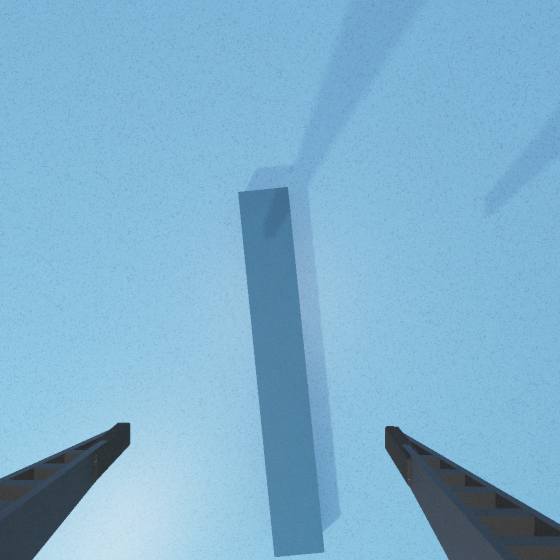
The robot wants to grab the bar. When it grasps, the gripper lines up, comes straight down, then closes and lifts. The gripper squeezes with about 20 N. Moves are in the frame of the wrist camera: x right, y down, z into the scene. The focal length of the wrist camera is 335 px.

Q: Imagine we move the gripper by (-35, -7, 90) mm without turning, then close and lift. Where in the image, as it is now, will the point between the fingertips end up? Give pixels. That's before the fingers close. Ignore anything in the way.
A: (216, 365)

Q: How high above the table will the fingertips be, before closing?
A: 9 mm

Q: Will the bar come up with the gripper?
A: No

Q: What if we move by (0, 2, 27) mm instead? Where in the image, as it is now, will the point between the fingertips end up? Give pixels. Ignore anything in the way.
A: (261, 414)

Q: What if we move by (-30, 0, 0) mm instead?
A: (187, 435)

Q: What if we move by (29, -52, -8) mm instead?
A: (326, 315)
